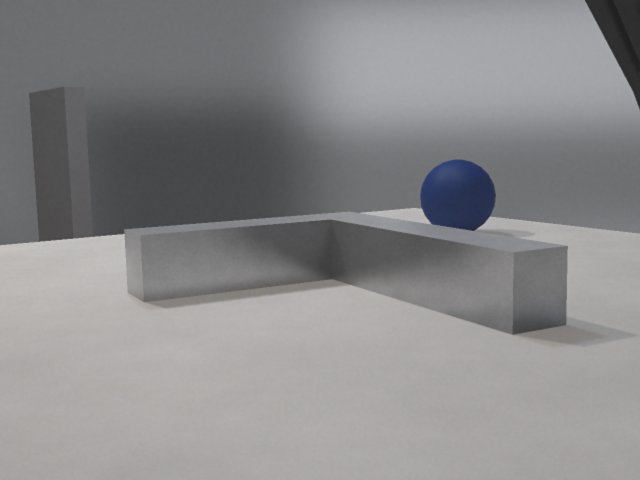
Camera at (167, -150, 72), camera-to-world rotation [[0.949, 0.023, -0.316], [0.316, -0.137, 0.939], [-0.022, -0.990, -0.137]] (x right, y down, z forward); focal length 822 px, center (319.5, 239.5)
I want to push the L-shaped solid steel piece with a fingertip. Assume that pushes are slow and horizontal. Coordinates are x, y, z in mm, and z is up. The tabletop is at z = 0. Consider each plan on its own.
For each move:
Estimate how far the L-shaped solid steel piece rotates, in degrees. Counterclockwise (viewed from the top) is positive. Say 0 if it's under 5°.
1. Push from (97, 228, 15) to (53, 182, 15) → 0
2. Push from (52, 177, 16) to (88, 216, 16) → 0
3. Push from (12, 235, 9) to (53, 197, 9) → 0
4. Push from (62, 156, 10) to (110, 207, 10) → 16
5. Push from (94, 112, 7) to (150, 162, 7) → 16
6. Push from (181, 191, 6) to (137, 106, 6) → -26
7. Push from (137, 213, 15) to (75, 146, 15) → -40
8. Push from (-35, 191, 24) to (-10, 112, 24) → 25
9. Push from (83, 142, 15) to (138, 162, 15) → 13
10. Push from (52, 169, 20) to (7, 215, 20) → -12
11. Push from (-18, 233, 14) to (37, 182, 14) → 13
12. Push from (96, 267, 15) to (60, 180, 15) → 0
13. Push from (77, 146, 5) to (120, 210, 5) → 28
